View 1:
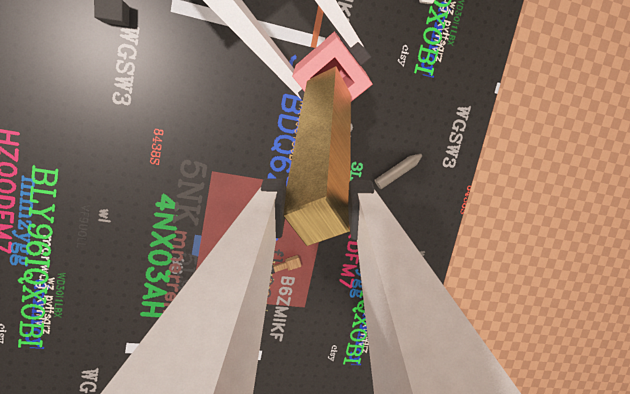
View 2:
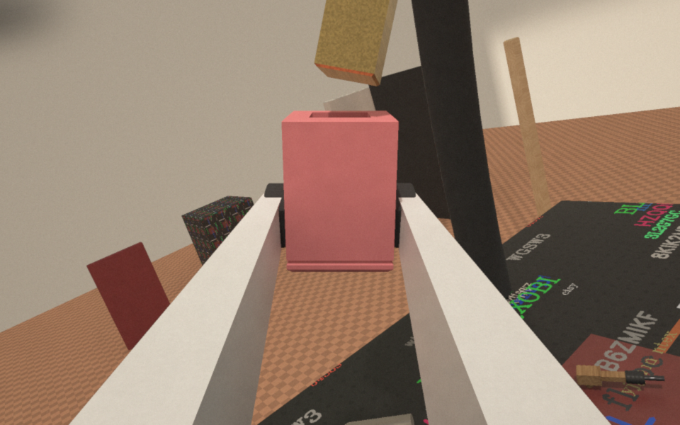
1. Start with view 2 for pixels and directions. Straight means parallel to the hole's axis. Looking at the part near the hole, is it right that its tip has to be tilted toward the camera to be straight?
No

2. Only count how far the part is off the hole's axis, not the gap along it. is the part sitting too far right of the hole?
yes

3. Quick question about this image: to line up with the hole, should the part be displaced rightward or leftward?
It should be displaced leftward.

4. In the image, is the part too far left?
No

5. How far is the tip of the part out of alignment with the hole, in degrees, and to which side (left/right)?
12 degrees, left
